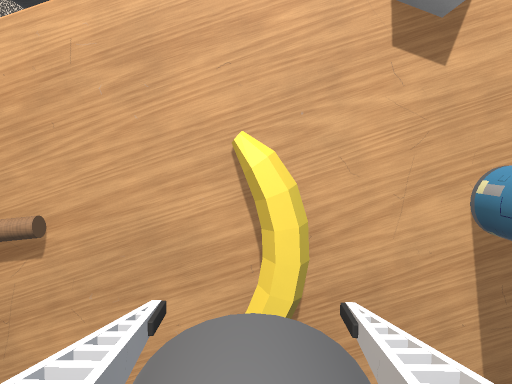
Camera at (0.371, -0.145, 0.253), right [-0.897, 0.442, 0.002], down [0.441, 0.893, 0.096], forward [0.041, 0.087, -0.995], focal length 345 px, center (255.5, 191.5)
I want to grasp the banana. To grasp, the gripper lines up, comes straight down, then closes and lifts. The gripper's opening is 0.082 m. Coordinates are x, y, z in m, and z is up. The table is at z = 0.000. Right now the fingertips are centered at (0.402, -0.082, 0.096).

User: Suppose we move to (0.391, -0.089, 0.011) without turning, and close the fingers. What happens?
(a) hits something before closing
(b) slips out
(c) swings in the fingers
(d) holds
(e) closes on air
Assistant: d

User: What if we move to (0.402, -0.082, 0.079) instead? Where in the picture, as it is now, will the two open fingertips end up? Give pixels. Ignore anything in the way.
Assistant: (175, 292) and (331, 294)

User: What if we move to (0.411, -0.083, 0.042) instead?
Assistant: (176, 275) and (306, 276)

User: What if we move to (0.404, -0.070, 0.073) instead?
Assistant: (186, 308) and (336, 310)

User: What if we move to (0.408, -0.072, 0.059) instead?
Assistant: (182, 298) and (322, 300)
